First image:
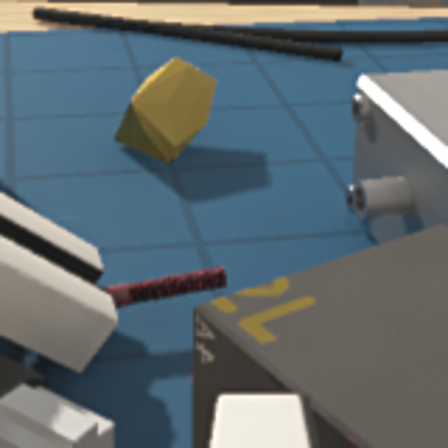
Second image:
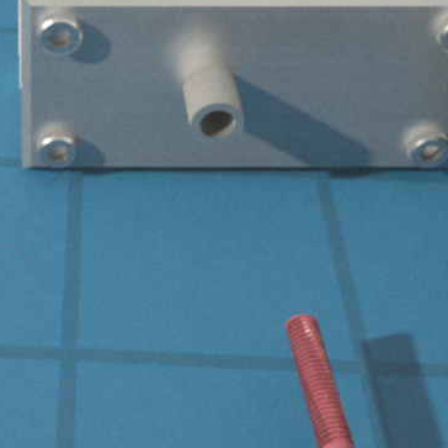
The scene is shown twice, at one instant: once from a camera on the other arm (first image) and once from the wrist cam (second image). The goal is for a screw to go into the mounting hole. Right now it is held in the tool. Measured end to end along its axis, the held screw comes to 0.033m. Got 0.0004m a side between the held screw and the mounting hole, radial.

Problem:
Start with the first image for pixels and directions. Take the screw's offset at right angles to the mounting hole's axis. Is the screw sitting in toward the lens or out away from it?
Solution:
in

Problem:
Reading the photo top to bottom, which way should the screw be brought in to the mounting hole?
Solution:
Toward the top

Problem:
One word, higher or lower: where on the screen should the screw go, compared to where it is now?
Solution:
higher

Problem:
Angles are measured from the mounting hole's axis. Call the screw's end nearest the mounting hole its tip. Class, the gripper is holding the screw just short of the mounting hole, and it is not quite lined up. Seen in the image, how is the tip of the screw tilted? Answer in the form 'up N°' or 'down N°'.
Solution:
up 4°

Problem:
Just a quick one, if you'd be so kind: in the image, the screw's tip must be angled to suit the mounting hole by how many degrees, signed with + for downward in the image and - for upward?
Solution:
+4°

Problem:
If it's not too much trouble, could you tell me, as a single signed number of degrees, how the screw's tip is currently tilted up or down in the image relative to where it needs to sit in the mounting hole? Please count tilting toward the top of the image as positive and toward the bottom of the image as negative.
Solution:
+4°
